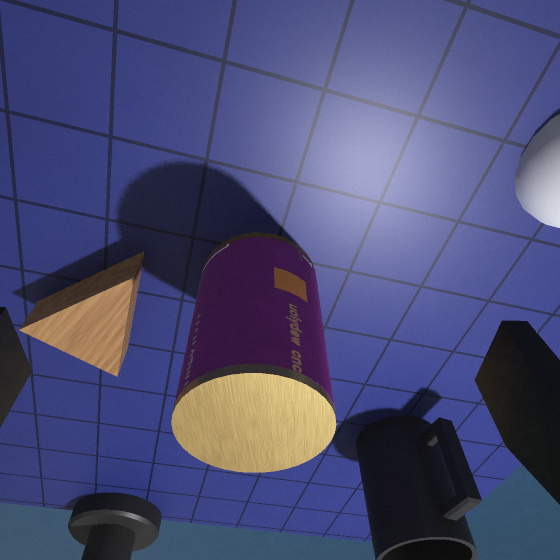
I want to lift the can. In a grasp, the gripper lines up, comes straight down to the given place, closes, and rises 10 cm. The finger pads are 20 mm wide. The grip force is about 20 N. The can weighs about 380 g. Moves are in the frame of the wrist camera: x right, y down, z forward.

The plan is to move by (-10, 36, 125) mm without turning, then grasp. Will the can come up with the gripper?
Yes
